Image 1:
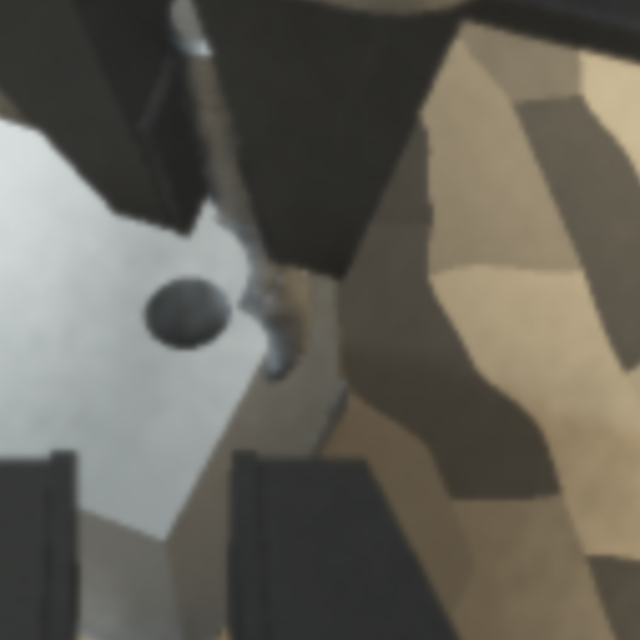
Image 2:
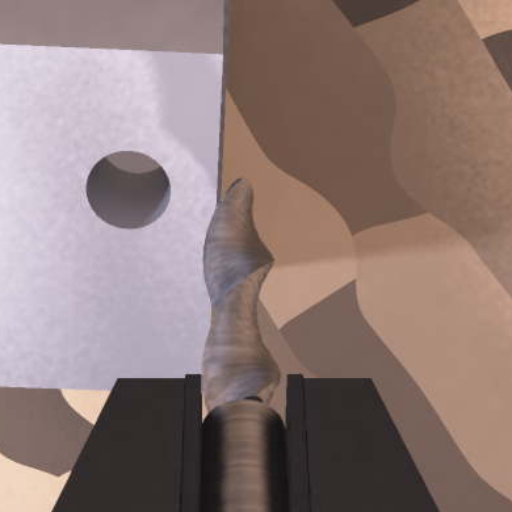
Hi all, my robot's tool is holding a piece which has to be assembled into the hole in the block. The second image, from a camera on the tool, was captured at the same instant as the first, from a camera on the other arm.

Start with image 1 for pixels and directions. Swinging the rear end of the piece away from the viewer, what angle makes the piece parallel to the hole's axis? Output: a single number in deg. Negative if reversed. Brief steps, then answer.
If it were straight, the piece would be seen about 33° from end-on
It's seen about 25° from end-on
Its rear end leans 33 - 25 = 8° toward the viewer, so its leading end points away from the viewer
Answer: +8
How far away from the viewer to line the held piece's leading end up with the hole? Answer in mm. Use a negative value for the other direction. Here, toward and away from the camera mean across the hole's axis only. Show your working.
Image 1: leading end at (286,354), hole at (187,313)
Image 2: leading end at (237,206), hole at (128,190)
Let g be the gap along the axis, d the offset away from image 1's camera, and s the offset to the right in image 1
s ≈ 11.7 mm
In image 1 it looks -6.7 mm out along the axis: 0.56 g + 0.83 d - 0.03 s = -6.7
In image 2 it looks -0.3 mm out along the axis: 0.39 g - 0.73 d - 0.56 s = -0.3
Solving: g = 0.8 mm, d = -8.2 mm
Answer: +8.2
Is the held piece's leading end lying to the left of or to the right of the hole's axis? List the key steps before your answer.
Leading end at (286,354), hole at (187,313)
Gap along the axis ≈ 0.8 mm
Pushed straight in, it lands at (287,357)
Its miss has a component of 94.1 px to the right
Scale that way ≈ 8.04 px/mm
Offset = 94.1 / 8.04 = 11.7 mm
Answer: Right
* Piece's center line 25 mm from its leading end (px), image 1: (266,264)
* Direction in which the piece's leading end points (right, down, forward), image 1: [0.15, 0.42, 0.89]
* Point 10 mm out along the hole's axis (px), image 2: (123,221)
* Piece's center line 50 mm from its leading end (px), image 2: (243,470)
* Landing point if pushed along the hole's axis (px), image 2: (237,203)
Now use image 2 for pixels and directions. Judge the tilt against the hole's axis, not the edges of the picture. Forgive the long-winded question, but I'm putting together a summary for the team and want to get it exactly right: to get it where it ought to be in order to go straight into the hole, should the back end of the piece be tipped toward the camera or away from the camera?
Toward
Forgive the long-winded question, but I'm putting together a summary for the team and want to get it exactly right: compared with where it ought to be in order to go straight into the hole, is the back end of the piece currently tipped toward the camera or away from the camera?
Away
